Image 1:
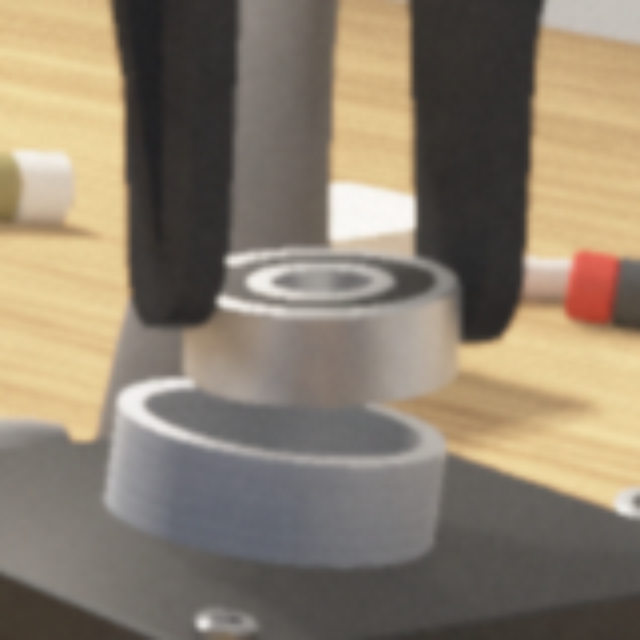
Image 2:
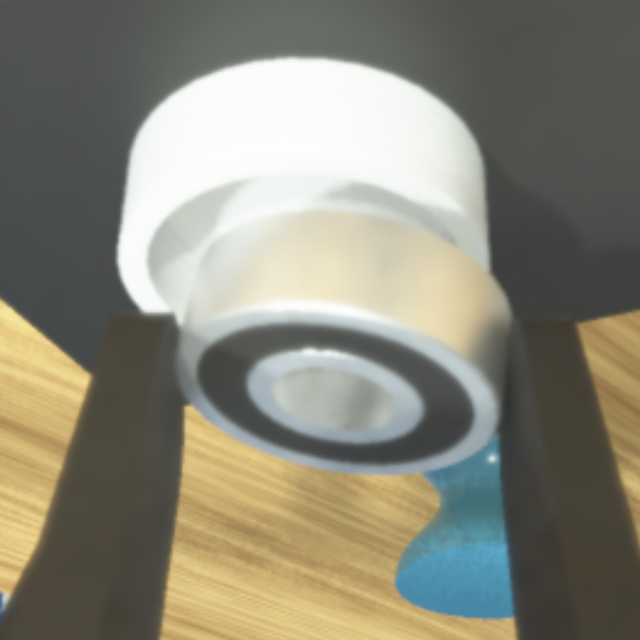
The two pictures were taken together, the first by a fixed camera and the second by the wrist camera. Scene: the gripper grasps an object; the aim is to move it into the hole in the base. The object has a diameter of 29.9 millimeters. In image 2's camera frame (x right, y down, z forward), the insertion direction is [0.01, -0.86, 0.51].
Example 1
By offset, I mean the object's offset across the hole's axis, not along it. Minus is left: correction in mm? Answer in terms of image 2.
-4.6 mm
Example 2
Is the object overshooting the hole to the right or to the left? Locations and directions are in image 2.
right
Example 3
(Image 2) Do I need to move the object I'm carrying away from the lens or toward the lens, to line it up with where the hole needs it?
I need to move it away from the lens.
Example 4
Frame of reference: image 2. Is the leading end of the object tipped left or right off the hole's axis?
right
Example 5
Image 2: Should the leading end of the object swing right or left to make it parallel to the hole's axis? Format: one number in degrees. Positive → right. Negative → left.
-9
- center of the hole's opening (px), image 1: (282, 420)
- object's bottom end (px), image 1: (321, 369)
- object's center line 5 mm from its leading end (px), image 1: (321, 324)
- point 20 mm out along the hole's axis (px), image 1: (307, 239)
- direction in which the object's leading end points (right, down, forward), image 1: [0.01, 0.99, 0.17]
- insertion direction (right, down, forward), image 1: [-0.14, 0.99, 0.10]
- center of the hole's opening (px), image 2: (304, 274)
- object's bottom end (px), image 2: (352, 309)
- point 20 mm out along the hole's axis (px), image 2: (298, 457)
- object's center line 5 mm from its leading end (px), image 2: (343, 354)
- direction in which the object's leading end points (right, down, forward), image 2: [0.17, -0.85, 0.50]
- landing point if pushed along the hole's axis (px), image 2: (352, 263)
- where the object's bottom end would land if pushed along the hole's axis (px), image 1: (315, 417)
